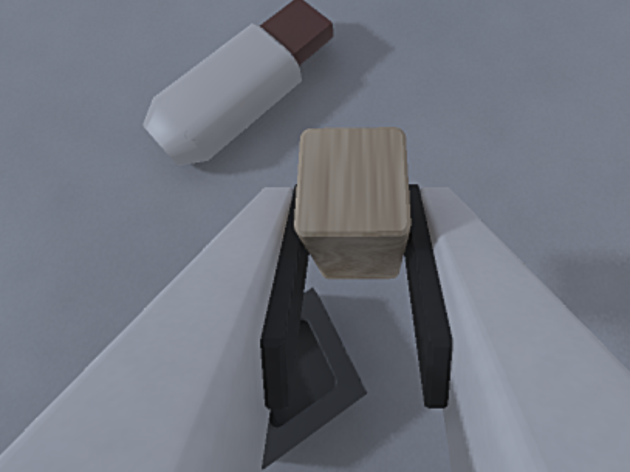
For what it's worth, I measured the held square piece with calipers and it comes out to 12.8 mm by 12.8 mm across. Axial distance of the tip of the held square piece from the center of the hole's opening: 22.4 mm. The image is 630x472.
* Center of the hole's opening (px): [289, 370]
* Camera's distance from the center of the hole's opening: 10.9 cm
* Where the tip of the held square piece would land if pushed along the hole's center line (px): [363, 263]
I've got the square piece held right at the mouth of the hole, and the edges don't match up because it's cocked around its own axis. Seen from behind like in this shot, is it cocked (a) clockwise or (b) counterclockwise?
a
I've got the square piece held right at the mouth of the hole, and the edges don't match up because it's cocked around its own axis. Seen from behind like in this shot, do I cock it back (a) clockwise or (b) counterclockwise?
b
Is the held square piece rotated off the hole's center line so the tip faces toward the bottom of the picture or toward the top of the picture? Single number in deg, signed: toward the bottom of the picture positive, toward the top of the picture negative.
-1
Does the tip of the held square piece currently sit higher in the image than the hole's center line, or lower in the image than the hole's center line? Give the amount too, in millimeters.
18.7 mm higher
